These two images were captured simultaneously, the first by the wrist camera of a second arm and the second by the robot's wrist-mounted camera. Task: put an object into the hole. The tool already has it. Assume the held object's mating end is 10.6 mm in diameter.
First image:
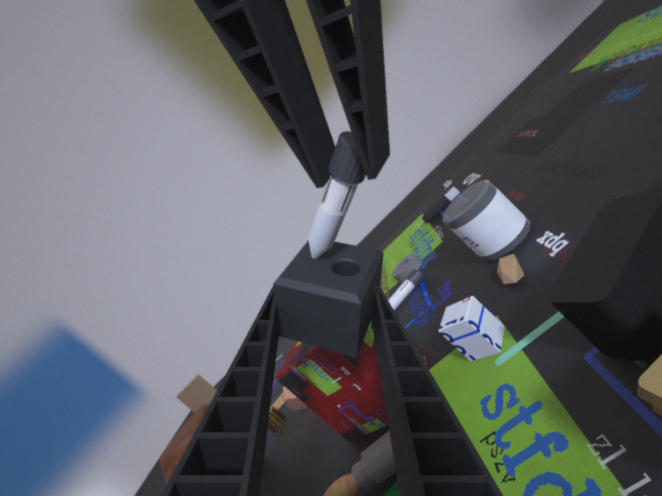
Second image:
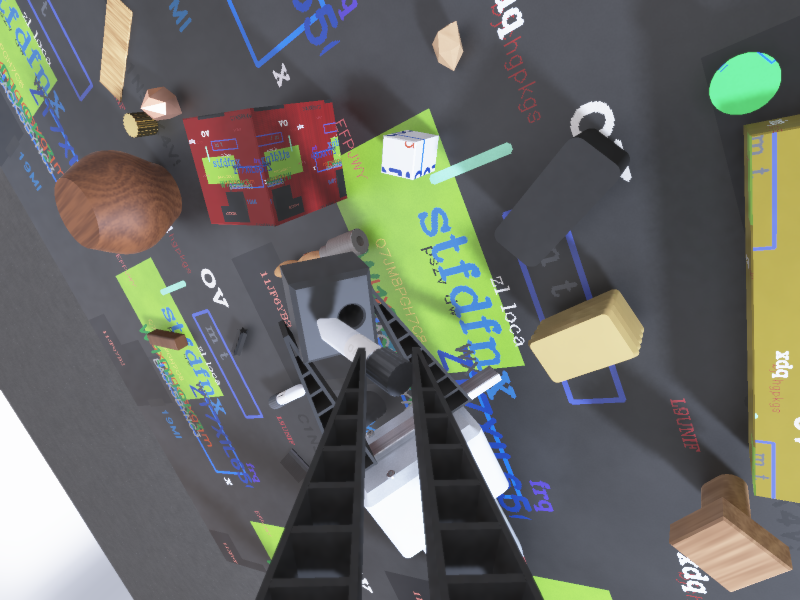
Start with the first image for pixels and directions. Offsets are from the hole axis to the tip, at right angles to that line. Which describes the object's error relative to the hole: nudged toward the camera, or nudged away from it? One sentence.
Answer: It's nudged away from the camera.

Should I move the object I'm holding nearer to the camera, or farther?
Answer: I should move it nearer.

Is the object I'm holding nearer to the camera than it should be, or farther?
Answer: It's farther than it should be.

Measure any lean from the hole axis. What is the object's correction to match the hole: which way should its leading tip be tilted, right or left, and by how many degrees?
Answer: Right, 16 degrees

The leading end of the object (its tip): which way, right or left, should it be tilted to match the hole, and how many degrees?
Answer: Right, 16°

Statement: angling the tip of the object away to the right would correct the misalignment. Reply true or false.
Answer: true

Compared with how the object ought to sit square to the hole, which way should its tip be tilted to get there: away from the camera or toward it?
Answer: Toward it

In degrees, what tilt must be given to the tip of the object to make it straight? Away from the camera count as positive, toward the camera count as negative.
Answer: -11°

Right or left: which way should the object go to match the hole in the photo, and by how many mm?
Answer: Right, 13.1 mm

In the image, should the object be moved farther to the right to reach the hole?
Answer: Yes
